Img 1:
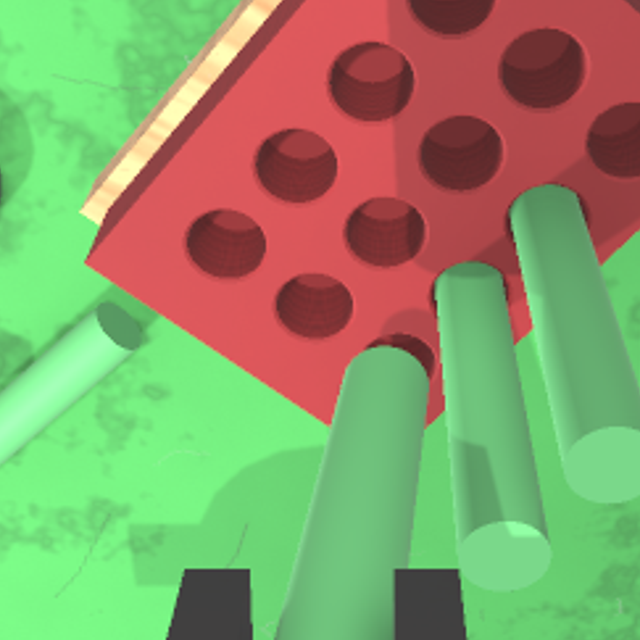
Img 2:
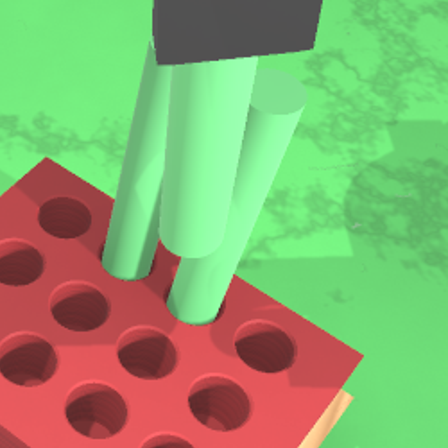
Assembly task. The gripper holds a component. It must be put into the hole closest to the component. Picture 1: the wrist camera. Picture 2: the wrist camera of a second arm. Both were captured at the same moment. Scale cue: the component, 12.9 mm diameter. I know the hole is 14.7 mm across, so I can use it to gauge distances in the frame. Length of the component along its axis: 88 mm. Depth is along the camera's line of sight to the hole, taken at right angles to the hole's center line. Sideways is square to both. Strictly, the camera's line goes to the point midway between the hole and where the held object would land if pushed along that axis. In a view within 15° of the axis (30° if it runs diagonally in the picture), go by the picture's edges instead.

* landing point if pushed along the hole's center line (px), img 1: (384, 237)
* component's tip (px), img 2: (191, 231)
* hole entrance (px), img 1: (386, 234)
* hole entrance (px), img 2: (147, 351)
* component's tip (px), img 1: (386, 385)
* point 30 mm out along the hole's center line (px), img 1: (387, 323)
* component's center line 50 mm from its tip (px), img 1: (346, 594)
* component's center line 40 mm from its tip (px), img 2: (210, 91)
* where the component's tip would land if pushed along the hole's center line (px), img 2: (150, 353)
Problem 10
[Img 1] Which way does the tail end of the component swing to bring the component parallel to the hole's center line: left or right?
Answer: right
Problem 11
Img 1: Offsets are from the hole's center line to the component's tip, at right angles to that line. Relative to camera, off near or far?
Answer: Far
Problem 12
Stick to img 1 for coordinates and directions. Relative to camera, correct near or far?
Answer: Near
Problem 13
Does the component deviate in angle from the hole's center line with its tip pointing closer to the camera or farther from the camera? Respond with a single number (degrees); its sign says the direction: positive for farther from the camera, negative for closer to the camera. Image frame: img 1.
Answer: 9
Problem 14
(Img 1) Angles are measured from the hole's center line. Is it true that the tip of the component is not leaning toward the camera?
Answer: Yes
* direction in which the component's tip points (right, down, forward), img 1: [0.09, -0.33, 0.94]
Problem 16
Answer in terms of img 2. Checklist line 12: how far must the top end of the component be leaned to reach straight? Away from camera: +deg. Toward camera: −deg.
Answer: 8°
